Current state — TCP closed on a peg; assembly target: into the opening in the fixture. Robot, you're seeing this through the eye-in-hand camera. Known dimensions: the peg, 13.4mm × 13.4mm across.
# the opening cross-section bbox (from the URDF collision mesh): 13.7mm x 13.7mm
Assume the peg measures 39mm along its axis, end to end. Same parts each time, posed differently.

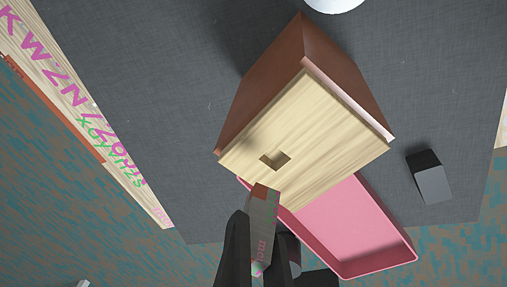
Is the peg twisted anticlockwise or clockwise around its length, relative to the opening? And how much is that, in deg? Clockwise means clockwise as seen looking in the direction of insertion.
17.2° anticlockwise
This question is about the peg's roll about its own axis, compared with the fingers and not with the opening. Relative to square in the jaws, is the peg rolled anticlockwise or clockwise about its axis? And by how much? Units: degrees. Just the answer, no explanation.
17.2° anticlockwise
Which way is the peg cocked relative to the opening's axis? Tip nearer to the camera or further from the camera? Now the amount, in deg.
4.6° nearer
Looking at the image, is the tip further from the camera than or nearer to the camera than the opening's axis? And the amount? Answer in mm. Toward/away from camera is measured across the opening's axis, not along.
2.4 mm further
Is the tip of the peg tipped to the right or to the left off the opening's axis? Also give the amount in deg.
3.5° right
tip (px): (263, 193)
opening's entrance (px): (274, 158)
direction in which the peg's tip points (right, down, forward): [0.18, -0.63, 0.76]
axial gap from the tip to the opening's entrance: 26.7 mm

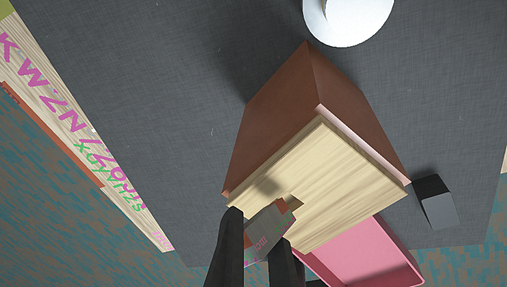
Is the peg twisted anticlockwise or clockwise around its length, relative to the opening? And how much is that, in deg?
6.7° clockwise
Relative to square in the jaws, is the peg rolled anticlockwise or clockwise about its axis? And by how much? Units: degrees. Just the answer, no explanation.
6.7° clockwise
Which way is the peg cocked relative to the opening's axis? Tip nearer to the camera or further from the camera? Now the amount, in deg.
22.0° further
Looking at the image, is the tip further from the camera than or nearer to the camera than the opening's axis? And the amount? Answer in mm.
3.7 mm nearer
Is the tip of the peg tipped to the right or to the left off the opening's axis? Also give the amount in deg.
22.6° right
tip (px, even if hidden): (279, 213)
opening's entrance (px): (287, 203)
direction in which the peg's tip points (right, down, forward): [0.48, -0.18, 0.86]
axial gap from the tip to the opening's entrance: 10.6 mm

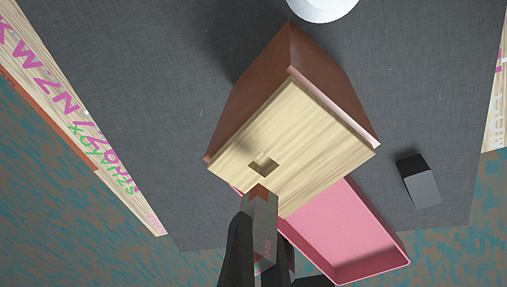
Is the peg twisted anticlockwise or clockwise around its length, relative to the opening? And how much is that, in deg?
0.0°
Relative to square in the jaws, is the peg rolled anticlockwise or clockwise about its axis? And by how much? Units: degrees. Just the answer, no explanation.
0.0°
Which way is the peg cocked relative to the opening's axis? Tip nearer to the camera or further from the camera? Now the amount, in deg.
0.0°
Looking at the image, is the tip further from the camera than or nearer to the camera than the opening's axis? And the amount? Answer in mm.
0.0 mm
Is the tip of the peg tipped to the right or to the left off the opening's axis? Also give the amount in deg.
0.0°
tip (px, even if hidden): (260, 195)
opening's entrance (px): (263, 165)
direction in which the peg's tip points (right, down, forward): [0.10, -0.56, 0.83]
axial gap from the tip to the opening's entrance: 25.3 mm

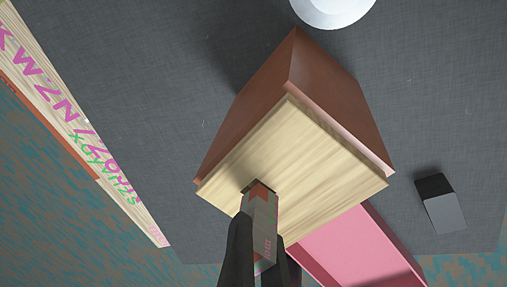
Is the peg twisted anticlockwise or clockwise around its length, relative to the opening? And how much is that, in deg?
0.8° clockwise
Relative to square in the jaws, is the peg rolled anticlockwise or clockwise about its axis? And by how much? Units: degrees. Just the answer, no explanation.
0.0°
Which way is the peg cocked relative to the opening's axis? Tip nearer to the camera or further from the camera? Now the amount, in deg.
0.1° nearer
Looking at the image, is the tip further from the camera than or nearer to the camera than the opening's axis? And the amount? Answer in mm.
1.1 mm further
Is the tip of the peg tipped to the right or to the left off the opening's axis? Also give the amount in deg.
3.3° left
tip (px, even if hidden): (260, 195)
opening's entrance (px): (258, 192)
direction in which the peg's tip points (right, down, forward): [0.10, -0.56, 0.83]
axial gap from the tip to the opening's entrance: 0.9 mm
